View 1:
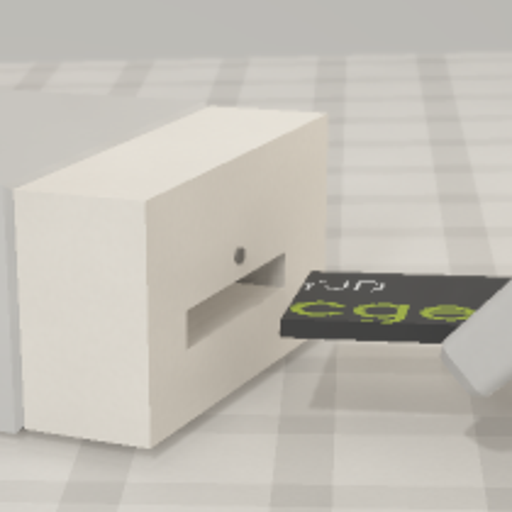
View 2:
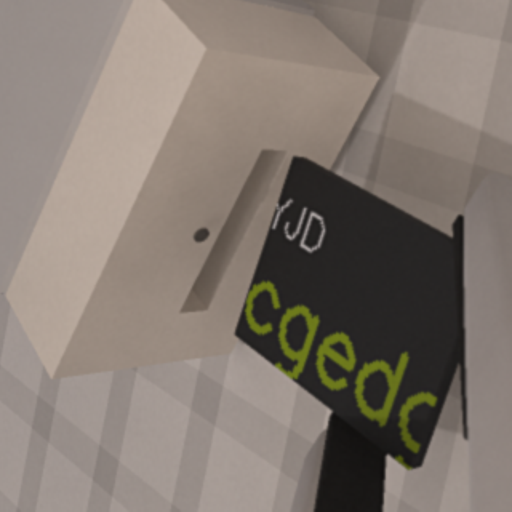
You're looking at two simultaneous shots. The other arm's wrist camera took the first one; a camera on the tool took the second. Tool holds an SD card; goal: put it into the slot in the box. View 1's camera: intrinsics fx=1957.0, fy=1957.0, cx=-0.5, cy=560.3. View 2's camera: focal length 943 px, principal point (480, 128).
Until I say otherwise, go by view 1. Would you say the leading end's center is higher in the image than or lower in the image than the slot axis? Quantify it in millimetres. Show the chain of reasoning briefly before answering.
Leading end at (295, 302), slot at (238, 298)
Gap along the axis ≈ 5.8 mm
Pushed straight in, it lands at (248, 297)
Its miss has a component of 2.4 px up in the image
Scale that way ≈ 8.83 px/mm
Offset = 2.4 / 8.83 = 0.3 mm
Answer: 0.3 mm higher

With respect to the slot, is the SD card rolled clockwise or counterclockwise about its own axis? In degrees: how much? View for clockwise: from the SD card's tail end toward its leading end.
3 deg clockwise

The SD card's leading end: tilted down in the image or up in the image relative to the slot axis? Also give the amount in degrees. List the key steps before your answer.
Leading end at (295, 302)
20 mm back along its center line: (476, 308)
If it were straight, that would be at (466, 321)
The difference has a component of 14.2 px up in the image
At about 9.23 px/mm, that's 14.2 / 9.23 = 1.5 mm
Its tail end leans asin(1.5 / 20) = 4° that way, so its leading end points down in the image
Answer: 4 deg down

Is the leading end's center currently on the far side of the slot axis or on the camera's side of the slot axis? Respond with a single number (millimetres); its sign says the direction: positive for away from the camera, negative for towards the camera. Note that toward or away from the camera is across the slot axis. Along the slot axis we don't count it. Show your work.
View 1: leading end at (295, 302), slot at (238, 298)
View 2: leading end at (268, 245), slot at (233, 233)
Let g be the gap along the axis, d the offset away from view 1's camera, and s the offset downward in view 1
s ≈ -0.3 mm
In view 1 it looks 6.4 mm out along the axis: 0.91 g + 0.41 d = 6.4
In view 2 it looks 2.4 mm across the axis (right is positive): 0.93 d + 0.36 s = 2.4
Solving: g = 5.8 mm, d = 2.7 mm
Answer: 2.7

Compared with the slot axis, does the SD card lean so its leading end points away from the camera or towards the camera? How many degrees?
15 deg towards
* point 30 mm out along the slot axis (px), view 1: (496, 327)
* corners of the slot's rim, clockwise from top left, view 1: (186, 310), (285, 251), (285, 288), (186, 350)
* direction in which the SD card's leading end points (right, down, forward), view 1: [-0.96, -0.07, 0.27]
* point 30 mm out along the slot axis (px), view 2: (364, 400)
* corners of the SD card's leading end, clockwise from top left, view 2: (292, 155), (304, 156), (246, 333), (232, 333)
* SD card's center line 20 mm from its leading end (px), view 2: (376, 316)
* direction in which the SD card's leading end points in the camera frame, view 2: [-0.74, -0.32, 0.59]
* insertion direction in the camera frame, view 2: [-0.63, -0.56, 0.54]
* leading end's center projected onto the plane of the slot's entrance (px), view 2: (245, 217)
